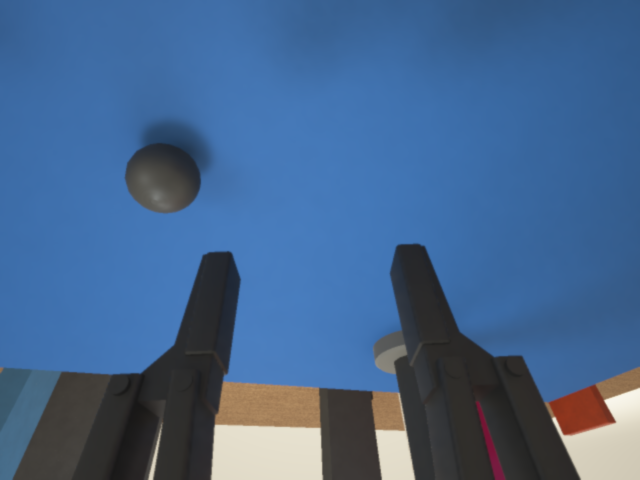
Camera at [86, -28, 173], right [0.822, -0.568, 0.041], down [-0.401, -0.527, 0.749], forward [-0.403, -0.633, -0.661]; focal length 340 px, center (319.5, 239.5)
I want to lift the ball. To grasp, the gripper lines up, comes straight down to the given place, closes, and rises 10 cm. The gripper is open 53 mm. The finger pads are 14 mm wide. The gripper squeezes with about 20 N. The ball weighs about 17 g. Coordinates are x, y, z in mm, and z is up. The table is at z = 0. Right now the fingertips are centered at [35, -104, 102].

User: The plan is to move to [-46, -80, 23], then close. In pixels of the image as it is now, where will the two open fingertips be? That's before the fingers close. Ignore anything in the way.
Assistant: [115, 182] and [213, 178]

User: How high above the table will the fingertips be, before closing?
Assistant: 23 mm

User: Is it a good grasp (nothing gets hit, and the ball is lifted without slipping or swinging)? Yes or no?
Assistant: Yes
